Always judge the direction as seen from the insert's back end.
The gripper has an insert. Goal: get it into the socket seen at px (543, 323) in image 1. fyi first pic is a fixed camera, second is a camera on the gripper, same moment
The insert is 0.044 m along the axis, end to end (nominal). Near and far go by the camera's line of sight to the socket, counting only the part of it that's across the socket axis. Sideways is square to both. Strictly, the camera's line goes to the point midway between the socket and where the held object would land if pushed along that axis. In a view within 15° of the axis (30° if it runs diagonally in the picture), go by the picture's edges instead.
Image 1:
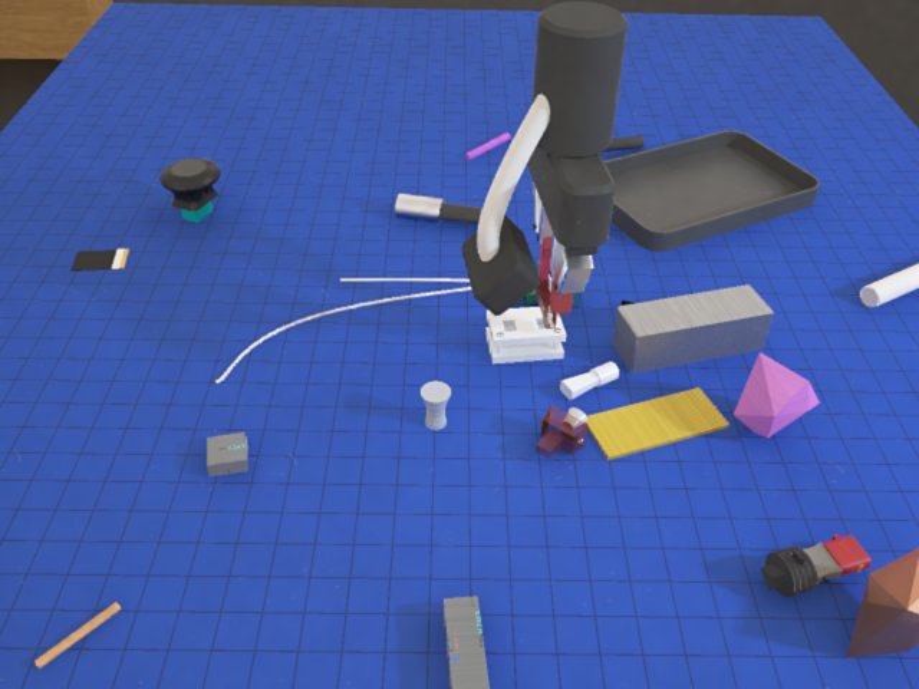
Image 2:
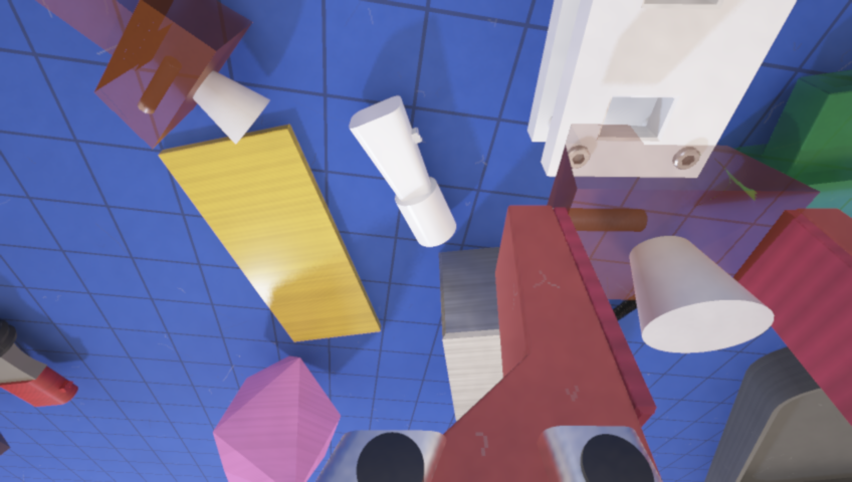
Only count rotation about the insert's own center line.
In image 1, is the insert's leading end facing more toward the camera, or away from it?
away
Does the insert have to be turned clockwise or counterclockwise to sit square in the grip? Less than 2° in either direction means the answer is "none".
none
